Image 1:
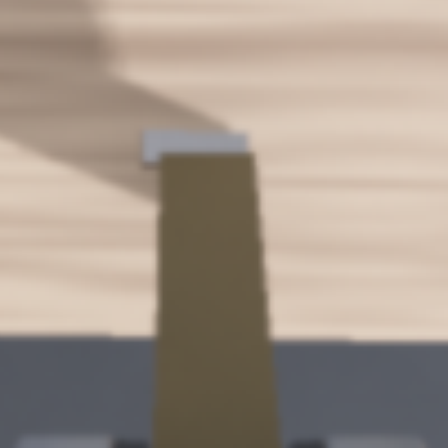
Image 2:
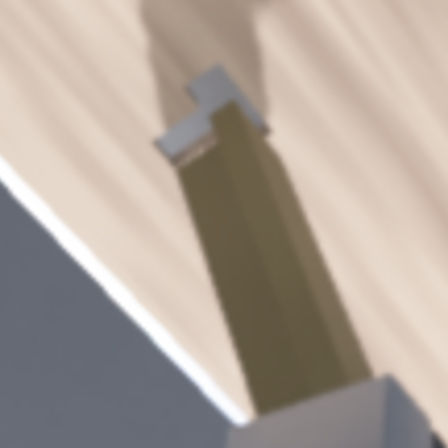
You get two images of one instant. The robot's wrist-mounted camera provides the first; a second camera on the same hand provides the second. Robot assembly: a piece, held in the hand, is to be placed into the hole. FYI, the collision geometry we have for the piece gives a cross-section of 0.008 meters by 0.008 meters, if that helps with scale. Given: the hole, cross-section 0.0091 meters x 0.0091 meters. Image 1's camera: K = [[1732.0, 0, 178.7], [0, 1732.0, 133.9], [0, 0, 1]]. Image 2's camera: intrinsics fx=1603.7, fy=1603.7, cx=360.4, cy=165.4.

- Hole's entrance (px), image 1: (194, 179)
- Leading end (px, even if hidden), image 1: (206, 193)
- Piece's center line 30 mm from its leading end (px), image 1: (213, 396)
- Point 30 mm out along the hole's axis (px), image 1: (183, 366)
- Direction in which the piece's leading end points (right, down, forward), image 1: [0.00, -0.44, 0.90]
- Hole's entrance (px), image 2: (204, 126)
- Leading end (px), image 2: (219, 151)
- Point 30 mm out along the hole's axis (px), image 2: (285, 330)
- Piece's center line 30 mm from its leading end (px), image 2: (303, 375)
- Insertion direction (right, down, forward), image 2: [-0.28, -0.52, 0.81]
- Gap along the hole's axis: 2.9 mm
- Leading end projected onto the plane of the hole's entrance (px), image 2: (212, 134)
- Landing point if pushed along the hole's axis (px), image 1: (207, 178)
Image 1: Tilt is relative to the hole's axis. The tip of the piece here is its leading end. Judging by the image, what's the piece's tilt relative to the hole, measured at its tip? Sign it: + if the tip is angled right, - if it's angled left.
-2°
